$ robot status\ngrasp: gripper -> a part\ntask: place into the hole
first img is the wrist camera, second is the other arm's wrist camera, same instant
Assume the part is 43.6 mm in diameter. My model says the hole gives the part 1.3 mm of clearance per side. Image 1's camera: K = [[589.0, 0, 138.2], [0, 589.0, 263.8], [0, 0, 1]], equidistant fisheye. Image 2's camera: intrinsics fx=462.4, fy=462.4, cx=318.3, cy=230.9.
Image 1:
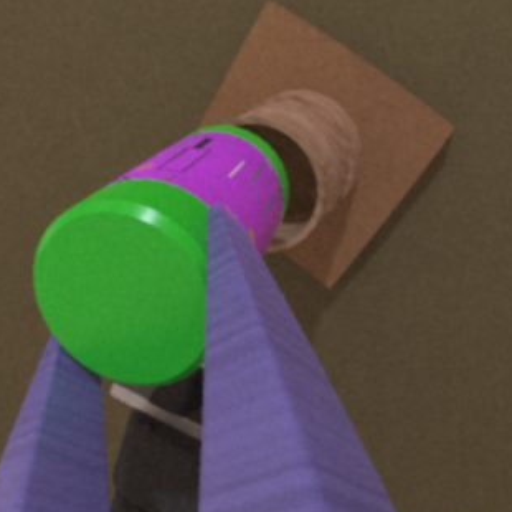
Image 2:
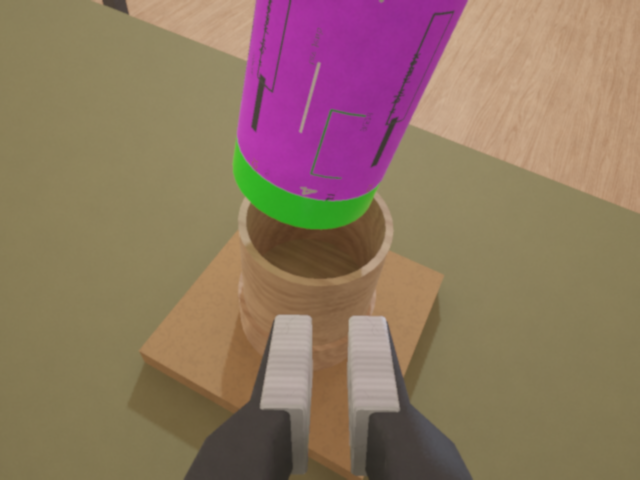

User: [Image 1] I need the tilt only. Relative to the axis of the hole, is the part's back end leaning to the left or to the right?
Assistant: right
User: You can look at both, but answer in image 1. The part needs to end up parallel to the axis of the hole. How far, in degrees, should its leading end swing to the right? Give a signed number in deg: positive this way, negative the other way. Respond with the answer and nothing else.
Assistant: 9
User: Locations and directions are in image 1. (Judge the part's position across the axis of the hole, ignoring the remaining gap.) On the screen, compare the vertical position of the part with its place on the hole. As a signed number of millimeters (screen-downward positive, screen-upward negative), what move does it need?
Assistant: +3.0 mm
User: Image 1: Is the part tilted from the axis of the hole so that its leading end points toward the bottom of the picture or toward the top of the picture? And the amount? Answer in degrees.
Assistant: down, 2 degrees
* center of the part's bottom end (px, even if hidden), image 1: (226, 187)
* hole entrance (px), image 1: (256, 186)
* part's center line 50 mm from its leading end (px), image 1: (180, 237)
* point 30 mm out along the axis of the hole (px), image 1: (223, 211)
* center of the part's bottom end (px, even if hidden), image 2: (303, 178)
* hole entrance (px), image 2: (316, 219)
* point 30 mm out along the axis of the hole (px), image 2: (325, 151)
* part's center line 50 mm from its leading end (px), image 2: (351, 21)
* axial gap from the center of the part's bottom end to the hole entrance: 15.7 mm
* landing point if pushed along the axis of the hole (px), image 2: (300, 211)
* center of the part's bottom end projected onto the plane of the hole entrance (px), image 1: (243, 175)
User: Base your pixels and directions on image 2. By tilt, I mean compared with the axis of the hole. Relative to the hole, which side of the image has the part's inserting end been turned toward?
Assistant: Left
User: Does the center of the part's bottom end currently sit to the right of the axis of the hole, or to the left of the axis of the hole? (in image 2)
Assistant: left
